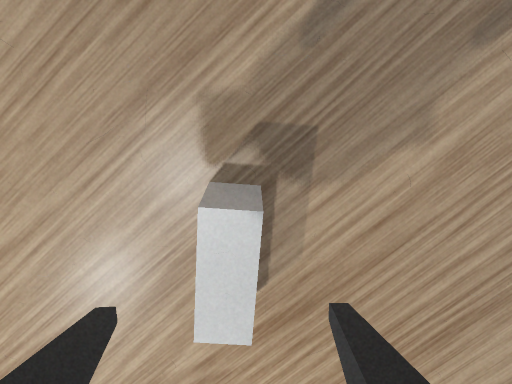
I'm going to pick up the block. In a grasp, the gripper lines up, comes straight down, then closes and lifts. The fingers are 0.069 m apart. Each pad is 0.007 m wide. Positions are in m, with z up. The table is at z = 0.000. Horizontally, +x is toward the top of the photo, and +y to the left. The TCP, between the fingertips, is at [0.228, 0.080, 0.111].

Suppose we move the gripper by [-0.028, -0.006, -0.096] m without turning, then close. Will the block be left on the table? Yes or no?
No
